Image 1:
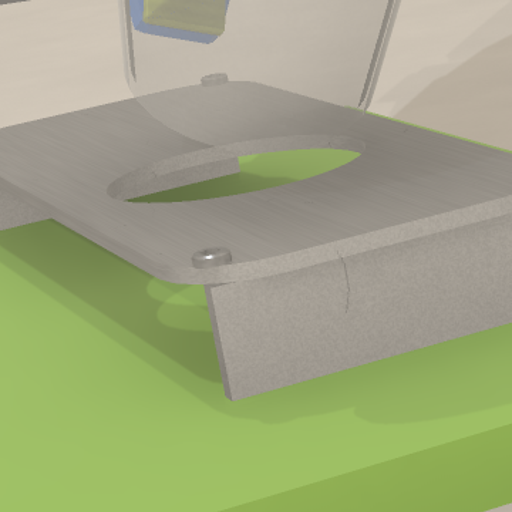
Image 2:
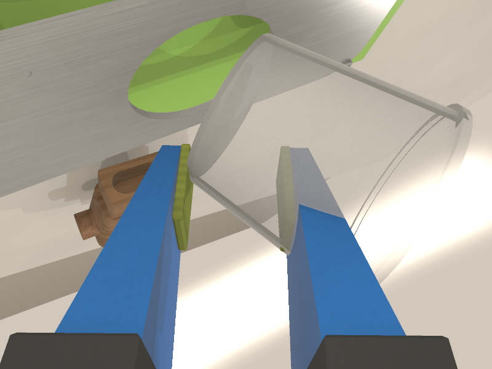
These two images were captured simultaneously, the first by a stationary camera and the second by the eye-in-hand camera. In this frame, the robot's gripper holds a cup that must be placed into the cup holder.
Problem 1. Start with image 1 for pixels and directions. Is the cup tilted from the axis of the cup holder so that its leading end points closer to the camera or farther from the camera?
farther

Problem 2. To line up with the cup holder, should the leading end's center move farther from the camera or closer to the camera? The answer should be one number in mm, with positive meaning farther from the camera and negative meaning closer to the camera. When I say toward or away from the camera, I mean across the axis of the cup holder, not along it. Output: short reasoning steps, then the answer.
Image 1: leading end at [250, 70], cup holder at [236, 167]
Image 2: leading end at [230, 110], cup holder at [204, 74]
Let g be the gap along the axis, d the offset away from image 1's camera, and s the offset to the right in image 1
s ≈ 5.1 mm
In image 1 it looks 15.1 mm out along the axis: 0.98 g + 0.19 d = 15.1
In image 2 it looks 1.8 mm across the axis (right is positive): -0.8 d + 0.6 s = 1.8
Solving: g = 15.1 mm, d = 1.6 mm
Final answer: -1.6

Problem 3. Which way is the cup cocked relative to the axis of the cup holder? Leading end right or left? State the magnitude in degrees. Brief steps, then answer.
Leading end at [250, 70]
10 mm back along its center line: [255, 20]
If it were straight, that would be at [239, 9]
The difference has a component of 13.5 px right
At about 6.21 px/mm, that's 13.5 / 6.21 = 2.2 mm
Its rear end leans asin(2.2 / 10) = 13° that way, so its leading end points left
Final answer: left, 13°

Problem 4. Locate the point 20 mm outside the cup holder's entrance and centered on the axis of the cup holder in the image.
[213, 47]

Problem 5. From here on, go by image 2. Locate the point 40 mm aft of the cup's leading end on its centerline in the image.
[369, 190]

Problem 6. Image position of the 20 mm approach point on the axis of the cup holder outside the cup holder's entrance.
[236, 135]

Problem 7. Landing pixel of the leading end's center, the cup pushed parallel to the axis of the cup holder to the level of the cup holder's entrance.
[205, 62]

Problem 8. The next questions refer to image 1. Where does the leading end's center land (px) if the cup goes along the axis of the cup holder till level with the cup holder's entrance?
[266, 159]

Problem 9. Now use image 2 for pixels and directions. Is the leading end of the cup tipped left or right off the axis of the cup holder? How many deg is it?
left, 31°

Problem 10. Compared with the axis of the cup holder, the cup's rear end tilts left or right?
right

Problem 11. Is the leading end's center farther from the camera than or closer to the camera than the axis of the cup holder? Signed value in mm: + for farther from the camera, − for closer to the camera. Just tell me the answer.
-5.1
